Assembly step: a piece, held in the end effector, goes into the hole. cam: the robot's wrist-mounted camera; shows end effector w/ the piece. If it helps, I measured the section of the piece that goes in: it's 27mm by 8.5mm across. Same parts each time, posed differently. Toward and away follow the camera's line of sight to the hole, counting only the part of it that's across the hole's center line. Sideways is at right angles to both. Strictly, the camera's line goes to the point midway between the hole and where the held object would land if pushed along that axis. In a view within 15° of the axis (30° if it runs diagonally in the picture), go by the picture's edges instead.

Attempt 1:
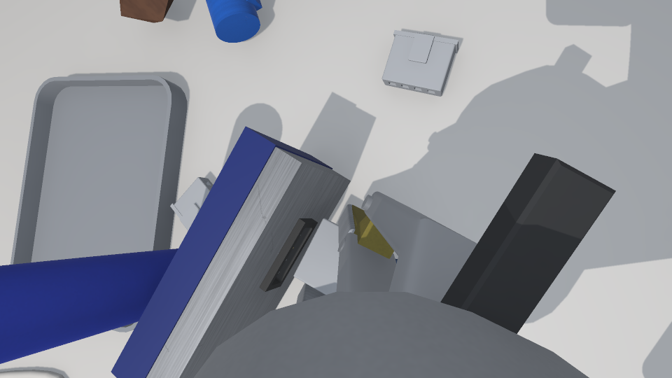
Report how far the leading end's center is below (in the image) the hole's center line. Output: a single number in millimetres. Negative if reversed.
-7.4
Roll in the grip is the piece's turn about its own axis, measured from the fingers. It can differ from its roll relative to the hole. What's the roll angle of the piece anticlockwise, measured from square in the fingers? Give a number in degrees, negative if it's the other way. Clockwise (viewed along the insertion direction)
-15
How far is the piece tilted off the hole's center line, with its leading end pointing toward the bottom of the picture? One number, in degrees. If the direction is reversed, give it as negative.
6
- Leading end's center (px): [310, 247]
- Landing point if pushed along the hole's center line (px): [305, 243]

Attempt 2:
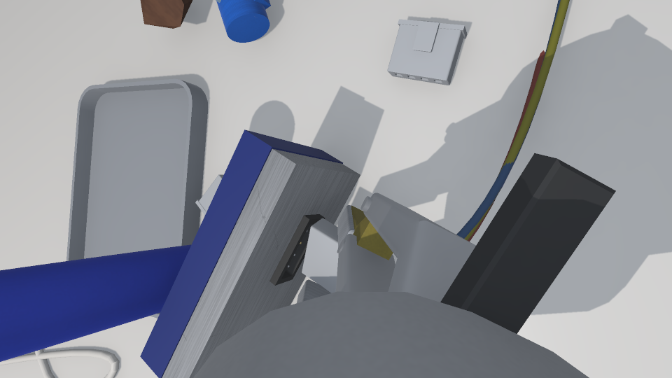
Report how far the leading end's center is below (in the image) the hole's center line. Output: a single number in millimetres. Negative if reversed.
-4.5
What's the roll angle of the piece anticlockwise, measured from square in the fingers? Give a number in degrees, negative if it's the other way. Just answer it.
26
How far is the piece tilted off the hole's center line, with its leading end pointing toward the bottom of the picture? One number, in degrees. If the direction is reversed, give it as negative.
3
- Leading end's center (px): [311, 245]
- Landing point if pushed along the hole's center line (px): [307, 243]

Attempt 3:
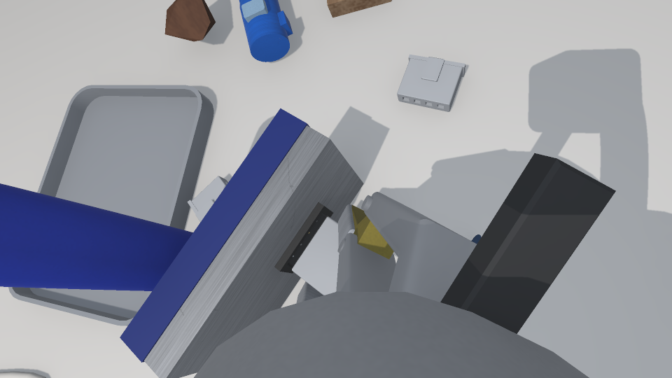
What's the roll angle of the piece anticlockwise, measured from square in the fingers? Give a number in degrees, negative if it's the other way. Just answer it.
-16
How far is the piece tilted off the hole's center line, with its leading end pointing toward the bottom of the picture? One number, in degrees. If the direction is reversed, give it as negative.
0
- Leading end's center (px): [312, 244]
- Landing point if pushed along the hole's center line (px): [307, 240]

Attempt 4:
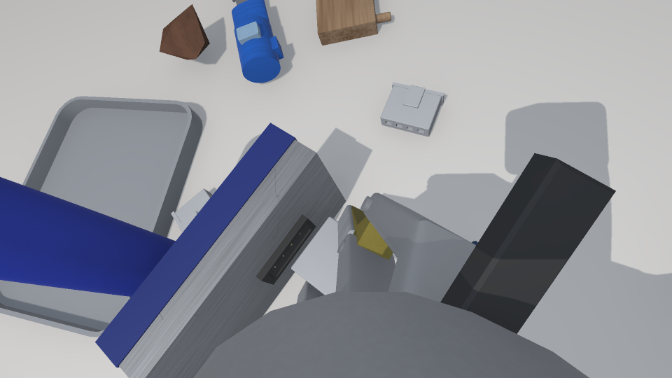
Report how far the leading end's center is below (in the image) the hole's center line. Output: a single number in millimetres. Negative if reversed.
-8.5
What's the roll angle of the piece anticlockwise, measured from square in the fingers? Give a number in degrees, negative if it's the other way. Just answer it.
-24
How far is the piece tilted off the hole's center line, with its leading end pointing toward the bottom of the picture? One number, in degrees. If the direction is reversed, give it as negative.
0
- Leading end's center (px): [312, 243]
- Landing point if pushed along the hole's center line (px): [299, 234]

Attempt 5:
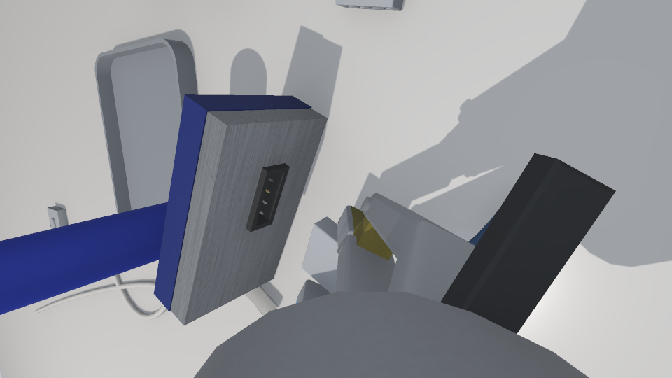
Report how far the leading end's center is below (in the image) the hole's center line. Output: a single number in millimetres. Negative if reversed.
2.8
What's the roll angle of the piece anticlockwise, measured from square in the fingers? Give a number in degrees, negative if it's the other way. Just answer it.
26
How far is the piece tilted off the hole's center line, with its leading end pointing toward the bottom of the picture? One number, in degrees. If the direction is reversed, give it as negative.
-2
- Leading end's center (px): [313, 242]
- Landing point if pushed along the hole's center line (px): [269, 207]

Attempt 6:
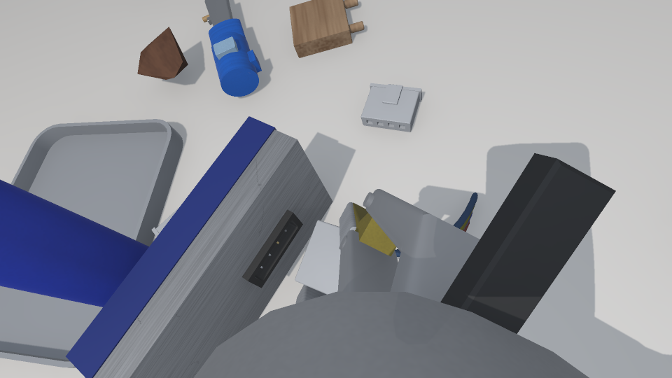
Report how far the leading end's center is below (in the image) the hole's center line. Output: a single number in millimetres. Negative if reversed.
-6.8
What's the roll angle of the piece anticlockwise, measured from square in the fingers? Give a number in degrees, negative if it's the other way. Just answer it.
-16
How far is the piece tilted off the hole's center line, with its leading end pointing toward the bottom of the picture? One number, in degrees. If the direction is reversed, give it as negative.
8
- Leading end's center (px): [310, 251]
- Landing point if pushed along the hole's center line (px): [291, 240]

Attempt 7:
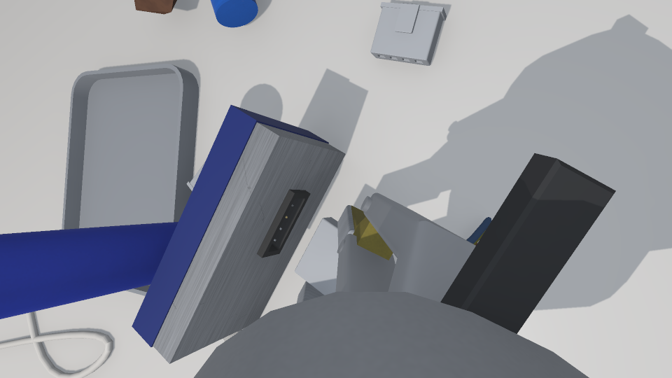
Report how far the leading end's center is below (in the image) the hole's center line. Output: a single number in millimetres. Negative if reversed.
0.0
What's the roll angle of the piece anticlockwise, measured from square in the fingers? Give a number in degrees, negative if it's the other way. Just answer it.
0
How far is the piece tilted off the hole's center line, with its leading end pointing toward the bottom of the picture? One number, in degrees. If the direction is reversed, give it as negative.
0
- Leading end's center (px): [312, 244]
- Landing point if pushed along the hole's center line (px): [286, 225]

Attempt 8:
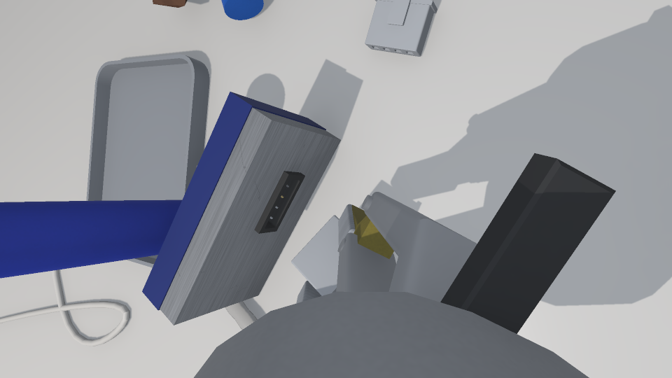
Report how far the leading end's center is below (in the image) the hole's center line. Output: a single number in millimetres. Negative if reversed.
3.4
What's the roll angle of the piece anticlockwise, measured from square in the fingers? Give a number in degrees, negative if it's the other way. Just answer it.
-20
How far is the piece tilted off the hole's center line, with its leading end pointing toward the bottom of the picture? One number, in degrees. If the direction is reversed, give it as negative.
-6
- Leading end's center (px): [315, 240]
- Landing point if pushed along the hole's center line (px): [271, 205]
